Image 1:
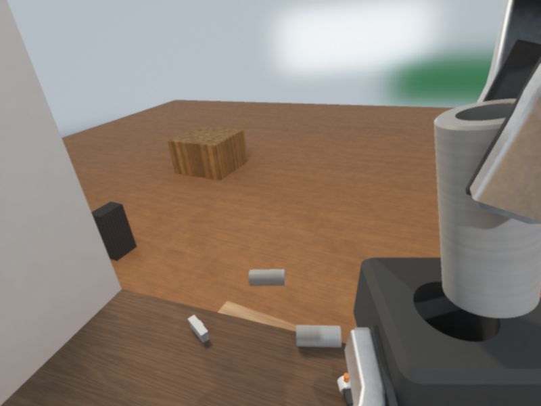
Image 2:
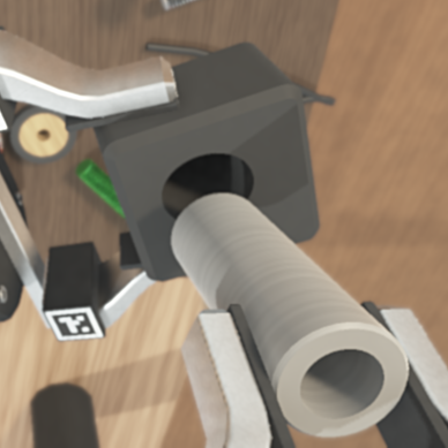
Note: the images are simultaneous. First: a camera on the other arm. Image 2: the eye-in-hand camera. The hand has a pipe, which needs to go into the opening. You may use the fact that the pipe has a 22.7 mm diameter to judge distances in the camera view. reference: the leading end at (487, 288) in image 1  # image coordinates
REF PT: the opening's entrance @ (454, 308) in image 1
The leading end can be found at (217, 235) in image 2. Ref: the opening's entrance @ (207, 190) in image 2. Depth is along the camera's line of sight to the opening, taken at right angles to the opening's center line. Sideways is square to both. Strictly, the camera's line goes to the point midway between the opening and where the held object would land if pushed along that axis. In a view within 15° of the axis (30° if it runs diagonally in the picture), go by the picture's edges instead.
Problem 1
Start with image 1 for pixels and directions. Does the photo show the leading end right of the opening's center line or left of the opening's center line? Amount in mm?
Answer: 5.6 mm right
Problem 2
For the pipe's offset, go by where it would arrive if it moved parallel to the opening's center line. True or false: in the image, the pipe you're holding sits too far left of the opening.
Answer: False
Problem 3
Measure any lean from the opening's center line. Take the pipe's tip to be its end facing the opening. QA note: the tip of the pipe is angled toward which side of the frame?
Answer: Right
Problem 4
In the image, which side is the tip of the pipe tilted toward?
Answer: Right
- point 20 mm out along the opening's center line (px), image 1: (474, 255)
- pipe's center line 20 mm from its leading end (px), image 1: (488, 226)
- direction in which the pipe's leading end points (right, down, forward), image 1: [0.24, 0.89, 0.39]
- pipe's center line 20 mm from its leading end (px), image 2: (255, 281)
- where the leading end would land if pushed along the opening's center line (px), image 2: (202, 207)
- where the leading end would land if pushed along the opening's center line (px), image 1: (476, 314)
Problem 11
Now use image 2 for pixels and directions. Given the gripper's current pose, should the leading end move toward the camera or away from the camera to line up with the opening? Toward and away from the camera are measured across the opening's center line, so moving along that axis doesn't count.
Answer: toward
